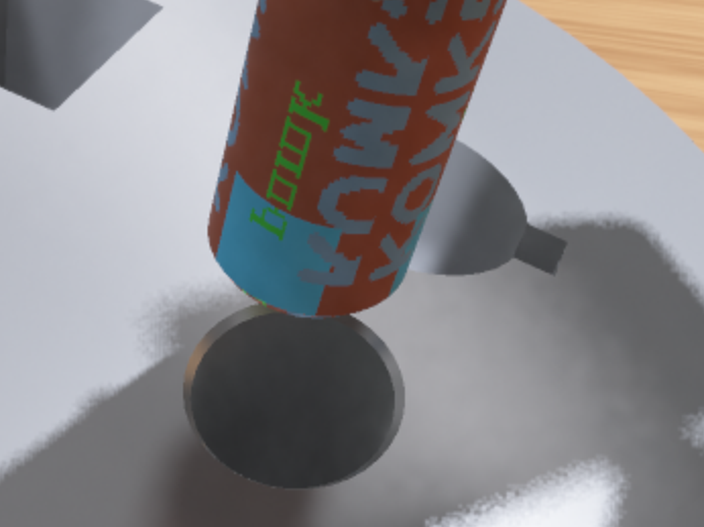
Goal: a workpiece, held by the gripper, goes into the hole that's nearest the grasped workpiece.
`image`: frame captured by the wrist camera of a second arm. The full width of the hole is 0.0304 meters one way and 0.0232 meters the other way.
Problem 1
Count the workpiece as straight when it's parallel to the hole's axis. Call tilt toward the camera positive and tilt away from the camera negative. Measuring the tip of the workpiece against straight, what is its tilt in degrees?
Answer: +5°
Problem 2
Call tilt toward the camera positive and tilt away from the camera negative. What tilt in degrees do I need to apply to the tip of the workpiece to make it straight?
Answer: -5°
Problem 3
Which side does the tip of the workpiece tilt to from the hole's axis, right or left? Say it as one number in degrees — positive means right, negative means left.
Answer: -1
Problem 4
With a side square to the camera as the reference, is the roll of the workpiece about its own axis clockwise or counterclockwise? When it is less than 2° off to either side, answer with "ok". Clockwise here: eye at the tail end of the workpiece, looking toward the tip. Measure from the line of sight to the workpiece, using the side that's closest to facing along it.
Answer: clockwise
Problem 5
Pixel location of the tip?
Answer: (309, 248)
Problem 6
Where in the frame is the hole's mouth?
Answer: (298, 388)
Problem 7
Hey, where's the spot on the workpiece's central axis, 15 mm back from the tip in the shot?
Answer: (348, 117)
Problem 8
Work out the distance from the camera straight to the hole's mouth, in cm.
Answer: 14.3 cm
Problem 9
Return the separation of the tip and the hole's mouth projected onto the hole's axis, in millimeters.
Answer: 19
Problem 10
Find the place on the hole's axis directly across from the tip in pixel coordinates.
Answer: (336, 261)
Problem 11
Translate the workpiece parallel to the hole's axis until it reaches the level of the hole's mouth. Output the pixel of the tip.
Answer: (273, 376)
